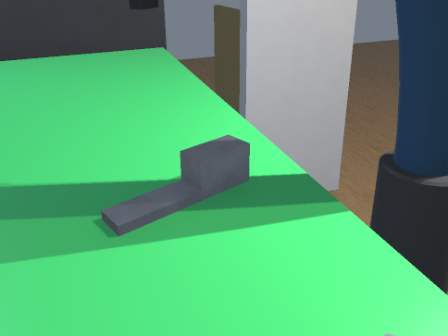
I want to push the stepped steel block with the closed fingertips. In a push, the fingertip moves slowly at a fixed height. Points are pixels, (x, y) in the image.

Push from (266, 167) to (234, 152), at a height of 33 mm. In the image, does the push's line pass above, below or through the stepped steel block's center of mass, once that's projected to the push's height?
Above it

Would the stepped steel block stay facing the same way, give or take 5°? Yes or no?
No
